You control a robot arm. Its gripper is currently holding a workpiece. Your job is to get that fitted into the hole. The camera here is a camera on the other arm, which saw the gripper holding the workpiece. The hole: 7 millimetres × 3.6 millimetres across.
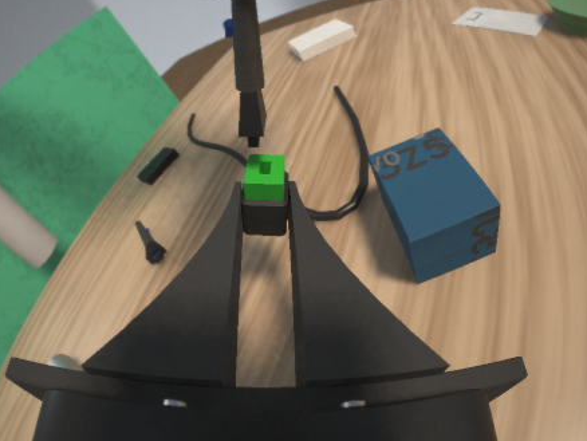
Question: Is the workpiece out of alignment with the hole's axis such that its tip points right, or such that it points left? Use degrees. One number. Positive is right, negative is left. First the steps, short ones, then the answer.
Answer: Tip at [254, 142]
30 mm back along its center line: [247, 50]
If it were straight, that would be at [249, 50]
The difference has a component of 2.3 px left
At about 3.71 px/mm, that's 2.3 / 3.71 = 0.6 mm
Its rear end leans asin(0.6 / 30) = 1° that way, so its tip points right
So: 1
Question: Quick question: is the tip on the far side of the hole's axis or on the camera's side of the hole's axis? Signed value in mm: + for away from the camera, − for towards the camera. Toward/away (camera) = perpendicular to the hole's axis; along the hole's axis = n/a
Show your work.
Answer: Tip at [254, 142], hole at [265, 167]
Gap along the axis ≈ 8.4 mm
Pushed straight in, it lands at [255, 163]
Its miss has a component of 4.5 px away from the camera
Scale that way ≈ 1.79 px/mm
Offset = 4.5 / 1.79 = 2.5 mm
So: 2.5
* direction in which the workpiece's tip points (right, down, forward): [0.07, 0.70, 0.71]
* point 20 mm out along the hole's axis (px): [263, 112]
